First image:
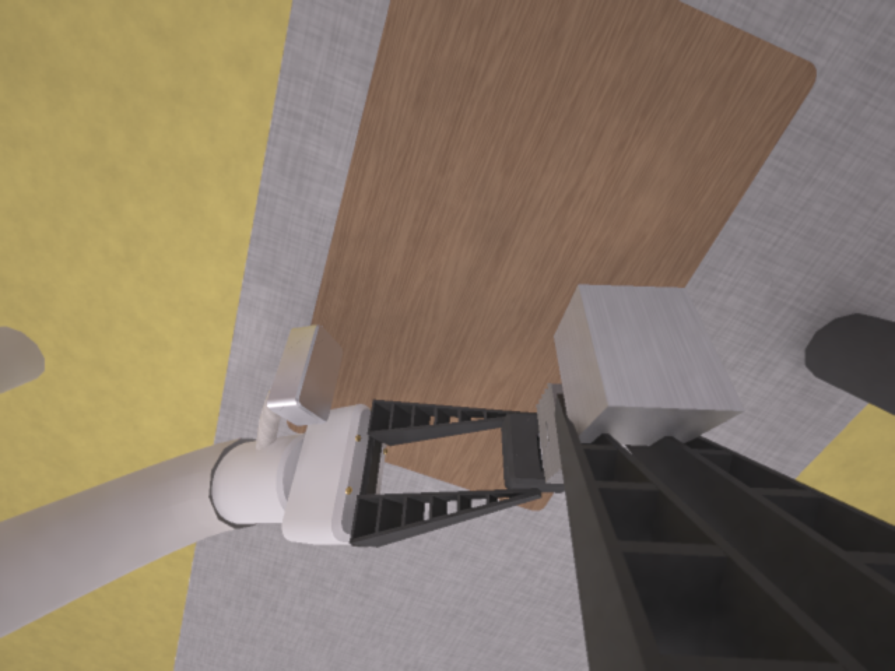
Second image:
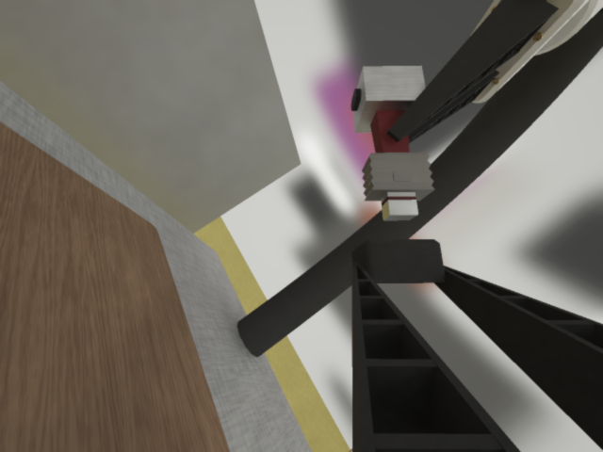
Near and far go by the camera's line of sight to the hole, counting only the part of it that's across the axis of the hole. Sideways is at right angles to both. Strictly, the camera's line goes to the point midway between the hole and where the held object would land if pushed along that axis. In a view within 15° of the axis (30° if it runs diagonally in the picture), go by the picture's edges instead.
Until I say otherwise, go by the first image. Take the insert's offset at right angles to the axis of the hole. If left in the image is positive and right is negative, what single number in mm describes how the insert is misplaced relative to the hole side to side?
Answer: +4.8 mm

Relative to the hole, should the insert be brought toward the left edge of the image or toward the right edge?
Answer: It should be brought toward the right edge.

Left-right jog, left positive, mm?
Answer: -4.8 mm

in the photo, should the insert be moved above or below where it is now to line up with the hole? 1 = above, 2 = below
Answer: 1

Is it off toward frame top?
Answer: No
